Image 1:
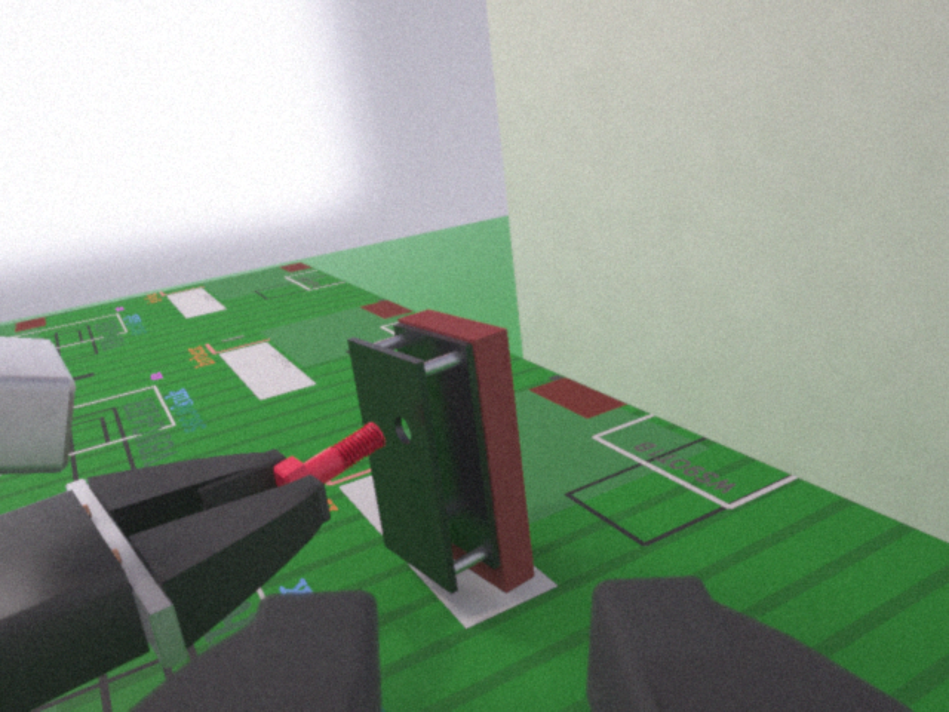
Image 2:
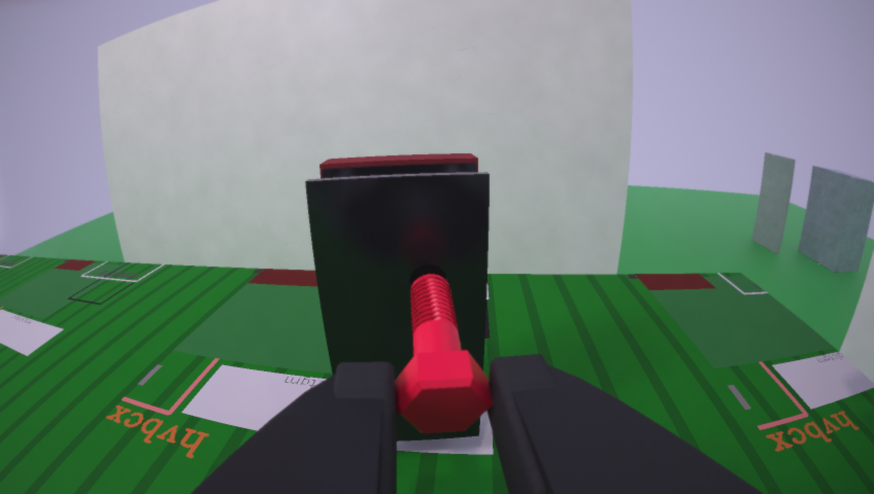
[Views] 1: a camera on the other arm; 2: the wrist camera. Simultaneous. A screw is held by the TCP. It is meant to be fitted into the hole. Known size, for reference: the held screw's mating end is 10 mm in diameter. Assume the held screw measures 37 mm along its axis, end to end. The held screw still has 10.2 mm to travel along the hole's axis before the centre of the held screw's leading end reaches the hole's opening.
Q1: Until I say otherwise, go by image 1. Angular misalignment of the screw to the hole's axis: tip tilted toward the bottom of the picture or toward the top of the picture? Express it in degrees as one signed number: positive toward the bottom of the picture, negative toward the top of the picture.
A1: -10
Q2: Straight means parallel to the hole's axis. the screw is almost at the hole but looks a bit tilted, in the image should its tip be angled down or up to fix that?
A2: its tip should be angled down.
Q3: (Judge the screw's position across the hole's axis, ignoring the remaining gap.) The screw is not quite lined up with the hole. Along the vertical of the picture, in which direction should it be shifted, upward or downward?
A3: Downward
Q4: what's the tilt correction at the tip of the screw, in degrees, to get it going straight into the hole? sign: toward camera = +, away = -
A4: -4°
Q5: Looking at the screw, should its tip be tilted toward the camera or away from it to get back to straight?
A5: away
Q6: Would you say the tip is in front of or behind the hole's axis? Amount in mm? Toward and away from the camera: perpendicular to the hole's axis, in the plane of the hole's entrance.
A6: In front, 1.0 mm
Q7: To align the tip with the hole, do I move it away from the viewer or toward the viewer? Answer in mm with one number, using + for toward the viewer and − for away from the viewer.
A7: -1.0
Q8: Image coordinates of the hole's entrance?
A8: x=402, y=430
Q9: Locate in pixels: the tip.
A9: x=377, y=434
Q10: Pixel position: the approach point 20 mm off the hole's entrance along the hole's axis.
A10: x=354, y=450
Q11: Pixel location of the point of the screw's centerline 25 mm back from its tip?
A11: x=317, y=471
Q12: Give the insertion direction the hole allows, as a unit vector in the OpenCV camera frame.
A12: [0.78, -0.29, 0.55]
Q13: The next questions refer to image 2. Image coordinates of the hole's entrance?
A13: x=428, y=281
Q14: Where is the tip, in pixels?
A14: x=430, y=289
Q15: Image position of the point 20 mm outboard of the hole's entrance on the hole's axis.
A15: x=433, y=317
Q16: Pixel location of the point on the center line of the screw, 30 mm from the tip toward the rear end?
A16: x=441, y=381
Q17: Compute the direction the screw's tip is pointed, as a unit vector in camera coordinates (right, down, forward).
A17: [-0.08, -0.50, 0.86]
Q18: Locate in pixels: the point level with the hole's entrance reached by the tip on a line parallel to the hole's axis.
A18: x=428, y=273
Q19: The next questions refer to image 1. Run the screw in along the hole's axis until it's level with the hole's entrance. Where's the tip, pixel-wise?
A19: x=401, y=424
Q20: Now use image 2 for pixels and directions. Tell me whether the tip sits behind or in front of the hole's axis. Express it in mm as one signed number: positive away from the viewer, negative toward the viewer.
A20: -2.5
